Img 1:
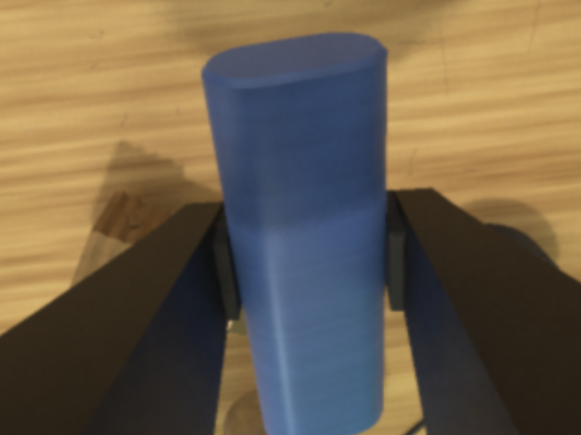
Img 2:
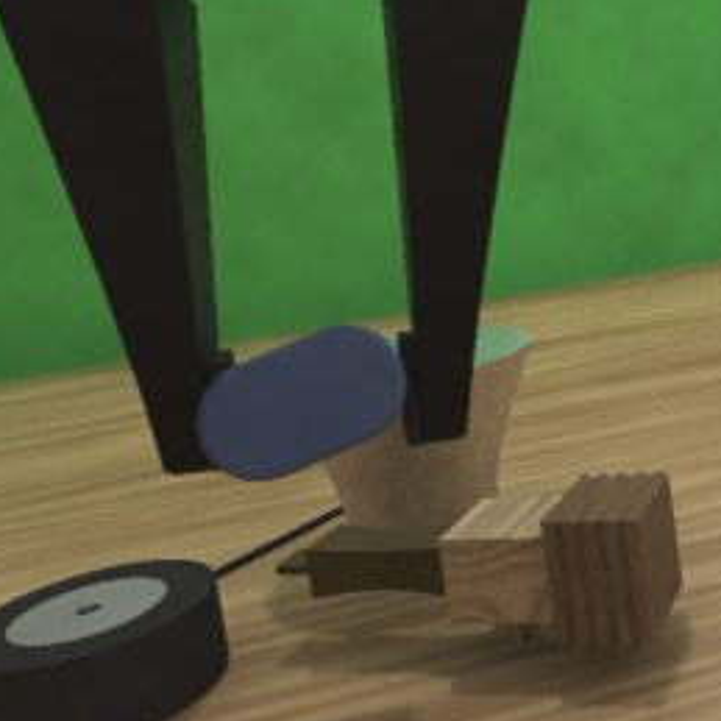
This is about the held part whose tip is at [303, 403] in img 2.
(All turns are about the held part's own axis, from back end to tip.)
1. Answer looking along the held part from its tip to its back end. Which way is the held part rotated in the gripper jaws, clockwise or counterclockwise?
Counterclockwise

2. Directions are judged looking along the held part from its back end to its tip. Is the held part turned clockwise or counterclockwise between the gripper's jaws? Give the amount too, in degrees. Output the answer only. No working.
Clockwise, 17 degrees
